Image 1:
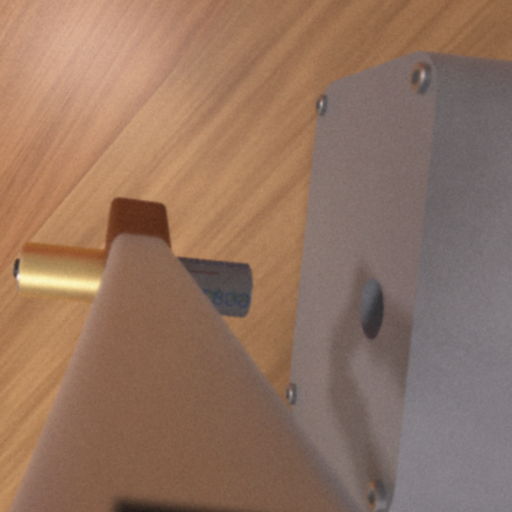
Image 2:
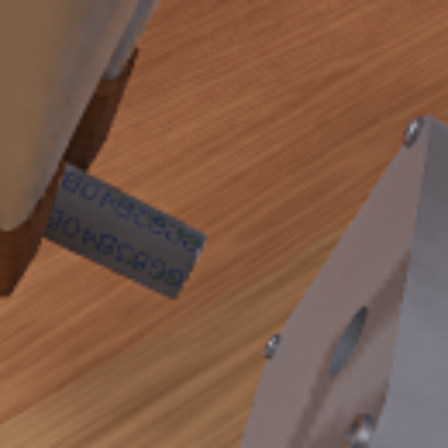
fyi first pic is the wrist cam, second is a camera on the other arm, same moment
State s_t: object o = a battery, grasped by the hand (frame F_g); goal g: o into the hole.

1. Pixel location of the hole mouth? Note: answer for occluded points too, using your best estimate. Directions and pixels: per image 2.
(347, 341)
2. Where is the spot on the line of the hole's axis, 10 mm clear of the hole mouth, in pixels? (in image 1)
(320, 303)
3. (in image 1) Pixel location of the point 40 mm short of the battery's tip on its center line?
(42, 270)
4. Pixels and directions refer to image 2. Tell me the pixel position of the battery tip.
(191, 268)
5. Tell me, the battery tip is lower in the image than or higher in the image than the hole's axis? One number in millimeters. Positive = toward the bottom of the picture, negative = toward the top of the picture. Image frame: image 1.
-1
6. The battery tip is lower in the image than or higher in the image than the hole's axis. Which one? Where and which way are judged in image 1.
Higher
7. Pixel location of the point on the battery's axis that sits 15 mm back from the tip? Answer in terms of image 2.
(86, 216)
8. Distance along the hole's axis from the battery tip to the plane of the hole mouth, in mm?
24 mm
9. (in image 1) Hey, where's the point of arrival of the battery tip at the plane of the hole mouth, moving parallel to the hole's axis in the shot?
(369, 302)
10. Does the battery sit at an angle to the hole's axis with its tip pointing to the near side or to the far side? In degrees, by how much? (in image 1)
0°
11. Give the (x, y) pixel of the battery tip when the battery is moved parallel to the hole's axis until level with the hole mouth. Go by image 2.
(344, 344)
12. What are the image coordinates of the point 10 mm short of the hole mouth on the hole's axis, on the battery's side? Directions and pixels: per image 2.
(286, 311)
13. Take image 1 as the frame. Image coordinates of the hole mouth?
(371, 308)
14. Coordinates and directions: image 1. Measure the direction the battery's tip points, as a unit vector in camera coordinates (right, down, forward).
[0.99, 0.10, 0.04]
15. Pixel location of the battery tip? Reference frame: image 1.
(247, 290)
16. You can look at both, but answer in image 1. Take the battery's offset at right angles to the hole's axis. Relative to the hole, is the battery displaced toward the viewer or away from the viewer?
Away from the viewer
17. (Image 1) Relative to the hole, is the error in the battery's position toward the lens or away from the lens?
Away from the lens
